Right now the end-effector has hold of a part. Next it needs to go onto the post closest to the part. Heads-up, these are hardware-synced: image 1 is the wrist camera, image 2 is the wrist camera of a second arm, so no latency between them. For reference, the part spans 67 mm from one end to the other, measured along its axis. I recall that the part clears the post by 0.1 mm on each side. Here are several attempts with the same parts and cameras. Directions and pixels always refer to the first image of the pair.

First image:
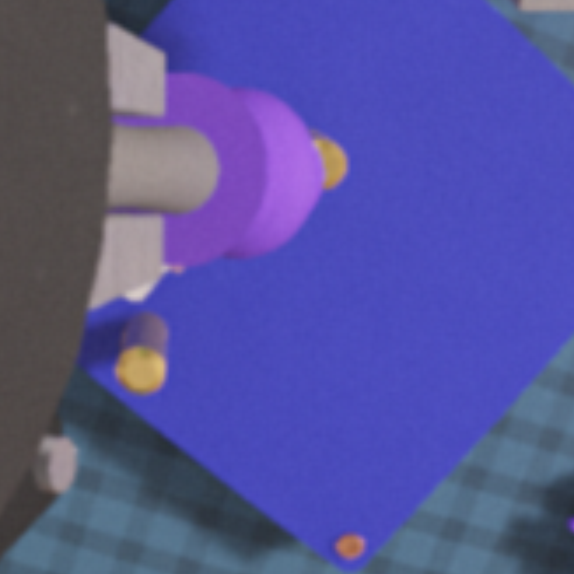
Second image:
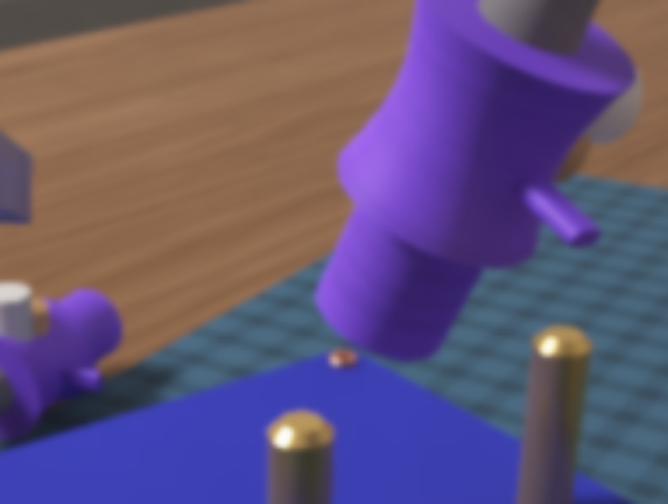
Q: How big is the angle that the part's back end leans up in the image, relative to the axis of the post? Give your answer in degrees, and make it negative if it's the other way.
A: 7

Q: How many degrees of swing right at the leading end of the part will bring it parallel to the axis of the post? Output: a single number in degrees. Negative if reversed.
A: -22

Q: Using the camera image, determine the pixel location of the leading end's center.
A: [273, 175]

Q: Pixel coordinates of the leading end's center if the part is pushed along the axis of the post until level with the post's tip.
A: [266, 165]

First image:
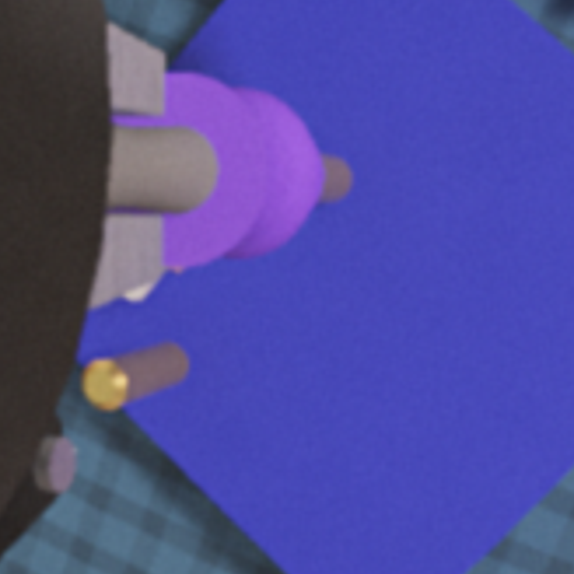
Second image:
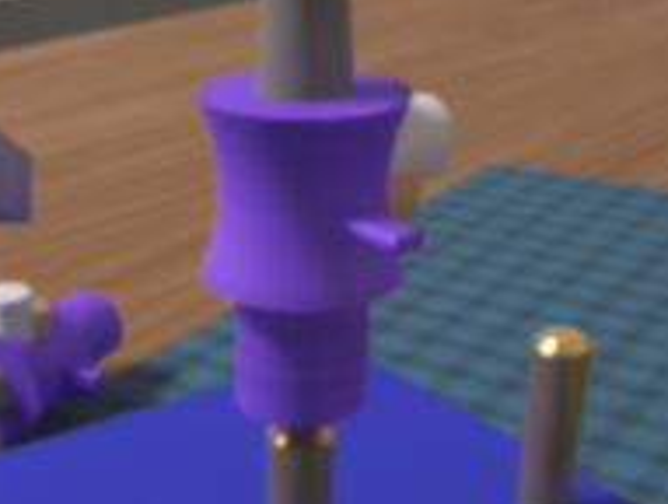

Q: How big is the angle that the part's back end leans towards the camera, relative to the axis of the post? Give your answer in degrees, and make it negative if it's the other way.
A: 0

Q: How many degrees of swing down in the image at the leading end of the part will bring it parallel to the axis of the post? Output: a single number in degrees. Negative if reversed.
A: 0

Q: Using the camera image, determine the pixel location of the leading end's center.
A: [273, 175]

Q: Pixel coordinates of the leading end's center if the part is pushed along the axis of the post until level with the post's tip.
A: [279, 176]

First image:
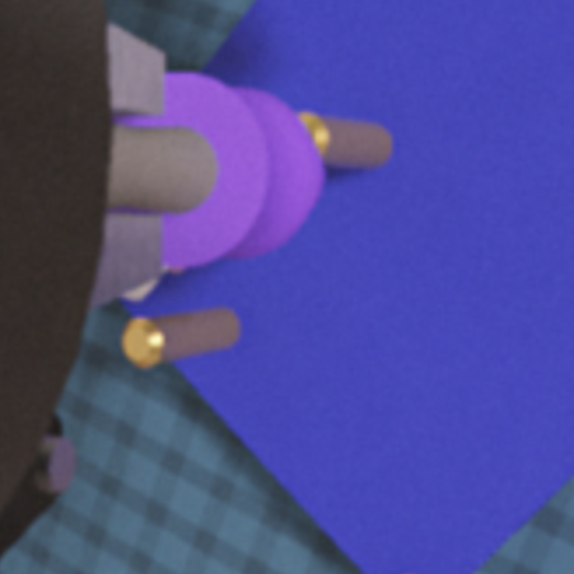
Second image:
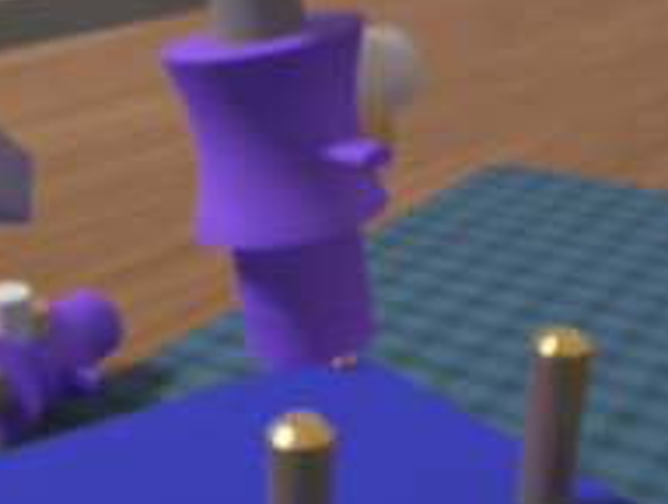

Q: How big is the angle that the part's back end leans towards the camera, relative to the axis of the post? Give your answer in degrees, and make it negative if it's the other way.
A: 10

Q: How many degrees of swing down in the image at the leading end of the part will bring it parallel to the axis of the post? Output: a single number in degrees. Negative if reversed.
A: -1

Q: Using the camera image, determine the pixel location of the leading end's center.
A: [273, 175]

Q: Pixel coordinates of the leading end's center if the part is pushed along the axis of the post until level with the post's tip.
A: [297, 176]

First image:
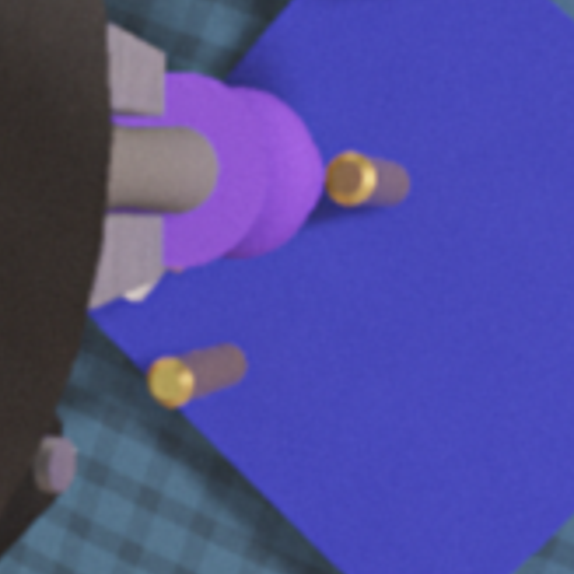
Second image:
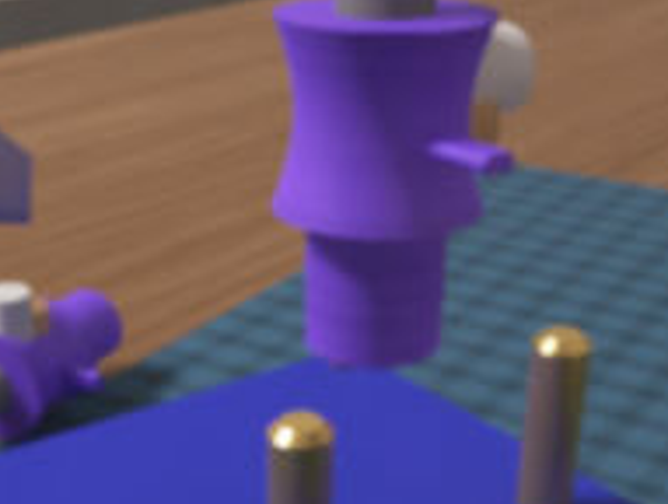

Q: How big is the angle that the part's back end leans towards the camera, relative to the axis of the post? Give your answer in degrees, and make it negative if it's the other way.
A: 0

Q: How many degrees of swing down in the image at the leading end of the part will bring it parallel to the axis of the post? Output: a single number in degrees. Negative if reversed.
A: 1

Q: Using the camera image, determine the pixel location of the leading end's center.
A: [273, 175]

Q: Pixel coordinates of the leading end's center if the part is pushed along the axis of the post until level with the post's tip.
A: [295, 178]

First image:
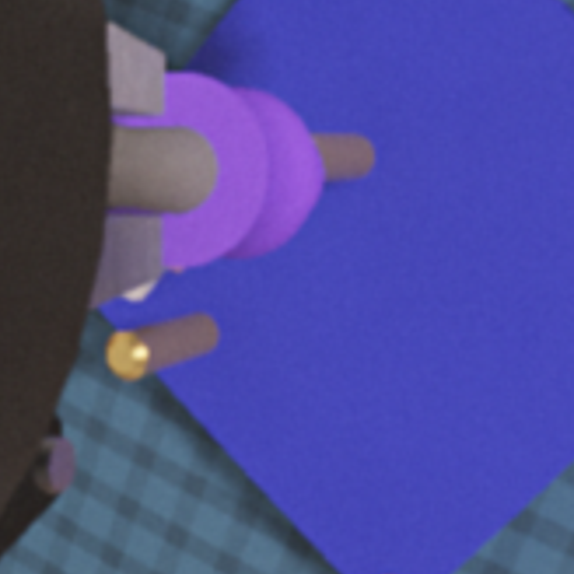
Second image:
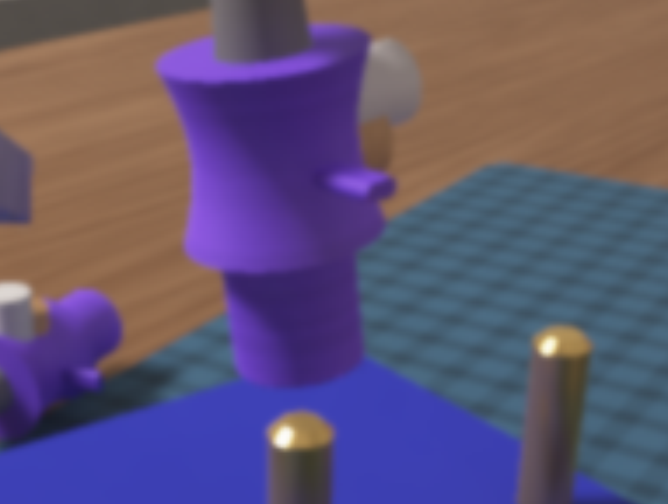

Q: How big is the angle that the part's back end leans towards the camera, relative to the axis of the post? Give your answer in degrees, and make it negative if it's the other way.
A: 6

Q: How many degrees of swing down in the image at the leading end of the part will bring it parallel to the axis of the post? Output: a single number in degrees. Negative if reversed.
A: -2

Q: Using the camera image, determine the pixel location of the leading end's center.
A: [273, 175]

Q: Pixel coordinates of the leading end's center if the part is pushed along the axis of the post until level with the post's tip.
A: [292, 174]

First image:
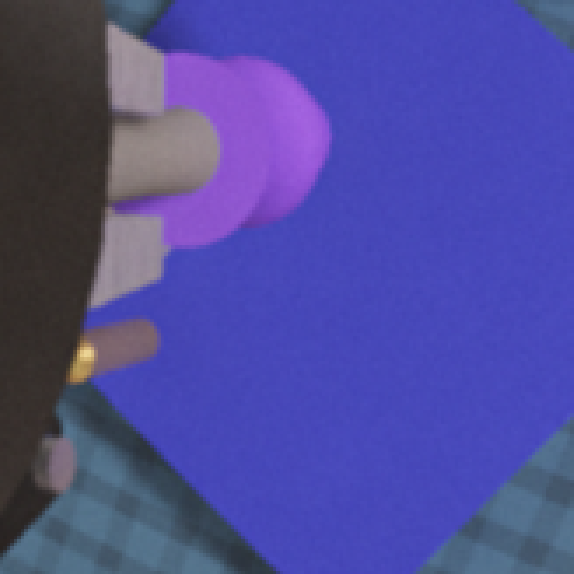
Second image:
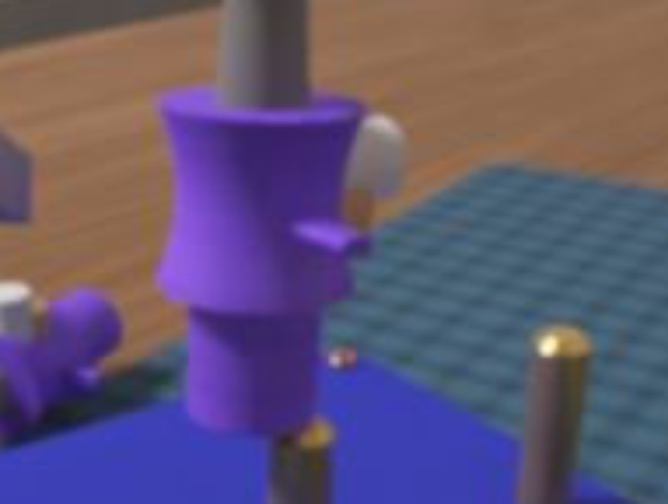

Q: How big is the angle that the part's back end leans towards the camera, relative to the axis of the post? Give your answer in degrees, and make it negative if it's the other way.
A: 0

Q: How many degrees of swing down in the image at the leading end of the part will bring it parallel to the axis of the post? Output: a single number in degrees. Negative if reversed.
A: 5

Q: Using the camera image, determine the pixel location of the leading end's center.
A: [280, 137]

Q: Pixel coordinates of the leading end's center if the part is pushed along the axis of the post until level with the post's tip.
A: [282, 137]
